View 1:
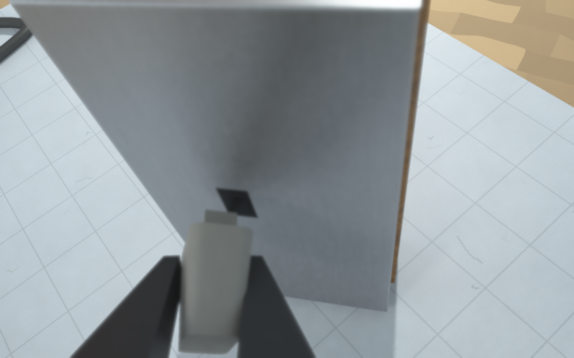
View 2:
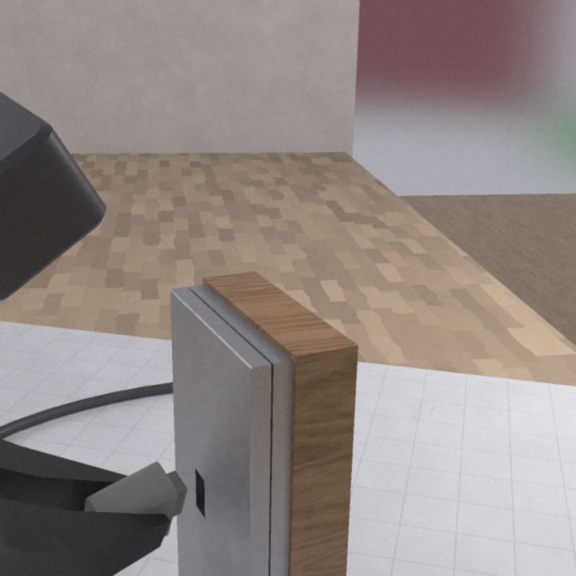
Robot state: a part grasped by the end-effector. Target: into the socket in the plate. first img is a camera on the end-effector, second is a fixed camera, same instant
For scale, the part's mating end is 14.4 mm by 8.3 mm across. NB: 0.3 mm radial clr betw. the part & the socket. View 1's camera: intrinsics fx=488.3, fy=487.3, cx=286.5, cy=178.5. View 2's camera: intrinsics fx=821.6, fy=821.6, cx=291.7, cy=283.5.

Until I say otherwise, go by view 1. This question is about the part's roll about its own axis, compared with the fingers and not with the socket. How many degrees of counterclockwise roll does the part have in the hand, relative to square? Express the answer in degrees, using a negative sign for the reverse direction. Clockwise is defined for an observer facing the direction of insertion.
-16
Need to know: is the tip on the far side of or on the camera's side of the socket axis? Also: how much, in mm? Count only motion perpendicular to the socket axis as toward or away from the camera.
Far side, 2 mm
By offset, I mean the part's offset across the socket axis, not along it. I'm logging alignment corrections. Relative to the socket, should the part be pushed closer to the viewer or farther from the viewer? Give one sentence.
It should be pushed closer to the viewer.
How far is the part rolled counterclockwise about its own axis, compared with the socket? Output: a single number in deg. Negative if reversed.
-24
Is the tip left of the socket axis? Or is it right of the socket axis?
Left
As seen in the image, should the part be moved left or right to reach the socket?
Right
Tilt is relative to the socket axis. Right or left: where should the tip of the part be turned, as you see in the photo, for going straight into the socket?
right
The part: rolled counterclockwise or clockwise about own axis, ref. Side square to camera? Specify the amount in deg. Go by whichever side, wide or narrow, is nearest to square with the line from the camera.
Clockwise, 7 degrees
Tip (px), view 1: (217, 222)
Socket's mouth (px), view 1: (237, 203)
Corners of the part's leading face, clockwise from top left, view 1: (205, 209), (236, 213), (227, 233), (199, 230)
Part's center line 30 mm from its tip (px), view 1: (208, 337)
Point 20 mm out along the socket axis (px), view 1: (217, 272)
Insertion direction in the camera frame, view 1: [0.20, -0.84, 0.51]
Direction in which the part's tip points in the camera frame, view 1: [0.00, -0.86, 0.50]
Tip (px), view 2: (178, 491)
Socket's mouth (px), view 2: (200, 493)
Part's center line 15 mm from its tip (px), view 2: (139, 508)
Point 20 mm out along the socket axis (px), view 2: (142, 507)
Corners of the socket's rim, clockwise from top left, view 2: (195, 467), (204, 480), (205, 519), (196, 505)
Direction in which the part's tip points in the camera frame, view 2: [0.79, -0.23, 0.57]
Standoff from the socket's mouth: 6 mm
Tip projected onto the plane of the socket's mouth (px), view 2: (195, 487)
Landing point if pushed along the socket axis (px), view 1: (223, 202)
